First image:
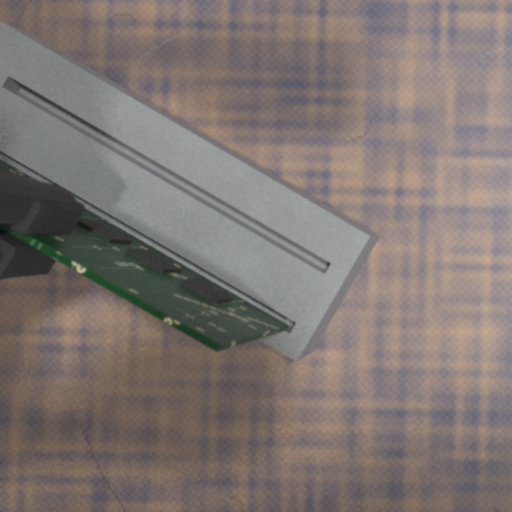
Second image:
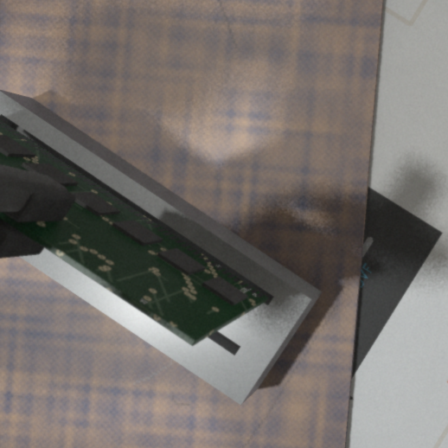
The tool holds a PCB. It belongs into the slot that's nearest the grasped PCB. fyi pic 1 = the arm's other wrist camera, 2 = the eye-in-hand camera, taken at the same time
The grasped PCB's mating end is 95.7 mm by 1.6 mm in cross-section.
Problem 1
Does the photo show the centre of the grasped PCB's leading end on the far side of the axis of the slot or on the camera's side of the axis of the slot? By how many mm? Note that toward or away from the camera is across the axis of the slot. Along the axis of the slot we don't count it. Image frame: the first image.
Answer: 0.1 mm to the far side
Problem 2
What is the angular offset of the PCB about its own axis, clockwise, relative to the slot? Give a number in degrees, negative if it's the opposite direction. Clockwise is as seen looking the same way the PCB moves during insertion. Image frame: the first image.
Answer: 0
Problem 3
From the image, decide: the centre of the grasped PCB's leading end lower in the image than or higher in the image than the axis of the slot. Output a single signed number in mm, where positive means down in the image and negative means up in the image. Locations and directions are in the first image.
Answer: 0.2
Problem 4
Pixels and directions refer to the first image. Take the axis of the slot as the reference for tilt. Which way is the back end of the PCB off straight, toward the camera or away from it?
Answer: Toward the camera, by 2°.
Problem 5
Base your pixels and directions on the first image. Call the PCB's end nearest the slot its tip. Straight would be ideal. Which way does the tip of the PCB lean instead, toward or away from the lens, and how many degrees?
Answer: Away from the lens, 2°
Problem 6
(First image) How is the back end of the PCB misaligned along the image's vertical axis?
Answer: Tilted up
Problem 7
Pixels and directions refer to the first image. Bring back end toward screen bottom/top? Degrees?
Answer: Toward screen bottom, 3°
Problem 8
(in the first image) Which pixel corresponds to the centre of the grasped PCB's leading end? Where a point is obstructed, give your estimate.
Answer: (125, 235)
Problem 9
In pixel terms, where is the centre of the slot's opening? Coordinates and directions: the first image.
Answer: (131, 234)
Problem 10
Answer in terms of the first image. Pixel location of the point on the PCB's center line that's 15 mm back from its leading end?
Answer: (91, 231)
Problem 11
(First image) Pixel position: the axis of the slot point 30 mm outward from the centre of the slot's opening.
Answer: (54, 233)
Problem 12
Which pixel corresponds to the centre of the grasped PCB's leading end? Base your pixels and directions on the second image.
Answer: (130, 209)
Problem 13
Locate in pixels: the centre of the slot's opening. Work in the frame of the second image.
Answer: (134, 209)
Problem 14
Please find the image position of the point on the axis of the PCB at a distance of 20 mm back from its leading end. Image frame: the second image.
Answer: (85, 213)
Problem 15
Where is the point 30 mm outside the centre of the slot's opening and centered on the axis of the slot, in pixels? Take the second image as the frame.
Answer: (68, 210)
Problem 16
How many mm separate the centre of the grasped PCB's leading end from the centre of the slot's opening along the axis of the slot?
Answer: 2.4 mm
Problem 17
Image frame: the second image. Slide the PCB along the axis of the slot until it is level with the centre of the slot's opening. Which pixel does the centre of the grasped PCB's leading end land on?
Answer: (135, 209)
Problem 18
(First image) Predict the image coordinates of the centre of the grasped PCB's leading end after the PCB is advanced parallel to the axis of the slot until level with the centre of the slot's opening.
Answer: (130, 235)
